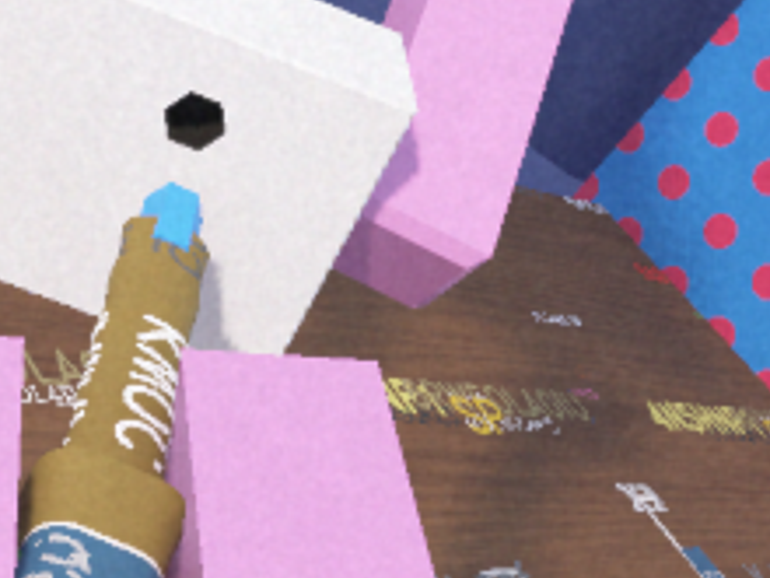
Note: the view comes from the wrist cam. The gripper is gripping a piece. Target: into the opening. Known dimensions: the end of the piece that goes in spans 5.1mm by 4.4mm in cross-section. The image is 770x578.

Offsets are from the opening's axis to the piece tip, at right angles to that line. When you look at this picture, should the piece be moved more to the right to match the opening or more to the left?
right
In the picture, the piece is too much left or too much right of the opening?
Too much left
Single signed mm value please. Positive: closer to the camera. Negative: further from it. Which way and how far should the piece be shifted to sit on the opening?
3.7
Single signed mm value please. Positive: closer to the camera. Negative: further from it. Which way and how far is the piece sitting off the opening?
-3.7
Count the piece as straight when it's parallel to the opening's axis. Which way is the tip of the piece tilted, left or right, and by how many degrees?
Right, 6 degrees
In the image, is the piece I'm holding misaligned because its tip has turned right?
Yes
